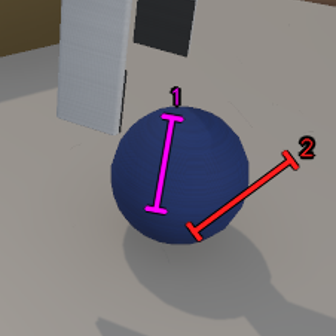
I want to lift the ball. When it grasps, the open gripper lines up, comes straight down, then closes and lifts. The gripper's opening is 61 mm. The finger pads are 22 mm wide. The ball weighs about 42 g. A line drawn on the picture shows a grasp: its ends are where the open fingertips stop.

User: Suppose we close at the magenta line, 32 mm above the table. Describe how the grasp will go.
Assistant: It's held firmly, and lifts cleanly.
